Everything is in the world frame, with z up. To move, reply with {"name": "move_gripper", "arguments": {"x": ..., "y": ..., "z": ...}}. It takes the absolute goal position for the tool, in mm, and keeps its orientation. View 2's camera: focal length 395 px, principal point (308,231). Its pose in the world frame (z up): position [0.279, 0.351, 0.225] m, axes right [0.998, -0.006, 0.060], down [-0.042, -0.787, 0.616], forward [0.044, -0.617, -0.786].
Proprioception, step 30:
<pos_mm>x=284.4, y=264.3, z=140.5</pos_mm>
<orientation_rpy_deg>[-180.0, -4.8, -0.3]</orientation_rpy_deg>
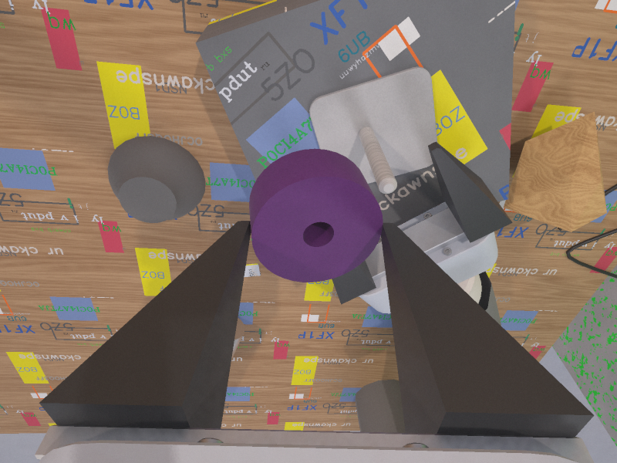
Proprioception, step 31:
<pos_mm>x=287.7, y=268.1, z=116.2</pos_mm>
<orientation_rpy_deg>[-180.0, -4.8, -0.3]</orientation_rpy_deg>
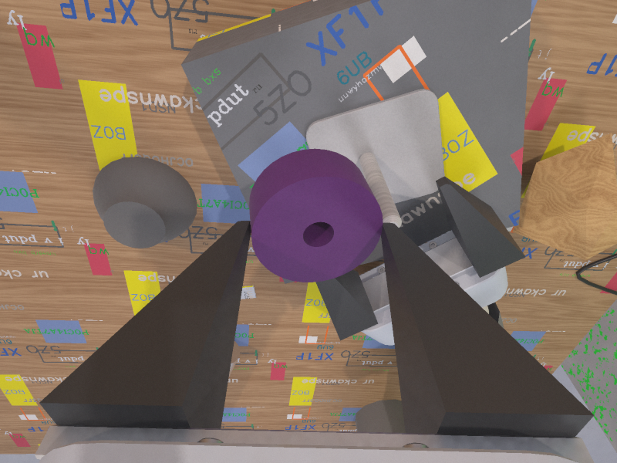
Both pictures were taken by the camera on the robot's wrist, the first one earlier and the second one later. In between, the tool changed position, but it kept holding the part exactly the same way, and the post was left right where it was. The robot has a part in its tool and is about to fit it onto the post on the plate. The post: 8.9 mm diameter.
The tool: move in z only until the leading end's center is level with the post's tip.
{"name": "move_gripper", "arguments": {"x": 287.7, "y": 268.1, "z": 107.4}}
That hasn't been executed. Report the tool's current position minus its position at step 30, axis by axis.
x=3.3, y=3.8, z=-24.3
